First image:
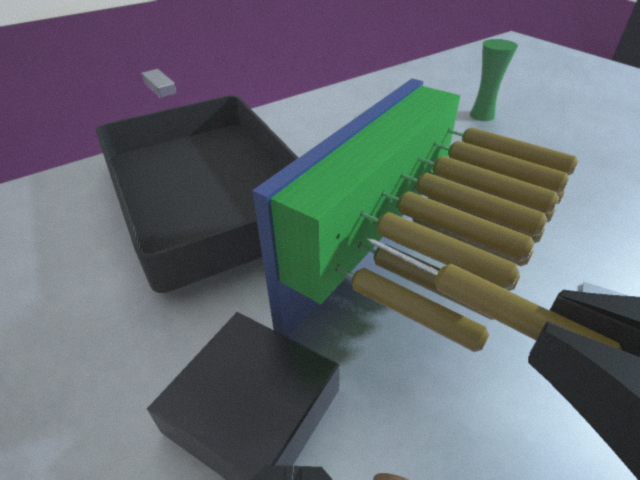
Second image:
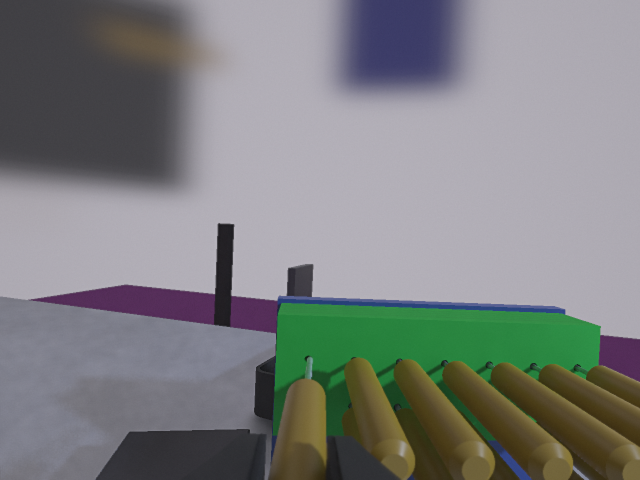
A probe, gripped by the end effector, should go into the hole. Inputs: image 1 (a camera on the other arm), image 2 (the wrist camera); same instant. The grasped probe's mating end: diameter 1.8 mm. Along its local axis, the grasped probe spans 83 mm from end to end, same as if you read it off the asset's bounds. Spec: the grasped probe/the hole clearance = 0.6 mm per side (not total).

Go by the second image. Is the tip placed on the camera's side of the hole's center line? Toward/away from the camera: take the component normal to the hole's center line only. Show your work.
The second image: tip at x=310, y=356, hole at x=308, y=359
The first image: tip at x=367, y=238, hole at x=337, y=236
Let g be the gap along the axis, d the offset away from the second image's camera, and s the offset to the right in the second image
s ≈ 0.6 mm
In the second image it looks -0.8 mm out along the axis: 0.33 g + 0.94 d - 0.01 s = -0.8
In the first image it looks 10.0 mm out along the axis: 0.91 g + 0.32 d + 0.26 s = 10.0
Solving: g = 12.7 mm, d = -5.3 mm
So: yes
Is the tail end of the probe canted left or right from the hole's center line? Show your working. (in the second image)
Tip at x=310, y=356
50 mm back along its center line: x=301, y=440
If it were straight, that would be at x=312, y=440
The difference has a component of 11.2 px left
At about 4.95 px/mm, that's 11.2 / 4.95 = 2.3 mm
Its tail end leans asin(2.3 / 50) = 3° that way, so its tip points right
So: left
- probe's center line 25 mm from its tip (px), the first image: x=428, y=269
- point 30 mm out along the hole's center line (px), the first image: x=407, y=269
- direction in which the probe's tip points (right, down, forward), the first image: [-0.78, -0.41, 0.47]
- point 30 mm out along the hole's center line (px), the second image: x=309, y=395
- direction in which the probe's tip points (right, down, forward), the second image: [0.01, -0.02, 1.00]
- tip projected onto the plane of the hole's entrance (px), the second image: x=309, y=345
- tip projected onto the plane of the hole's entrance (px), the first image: x=338, y=225
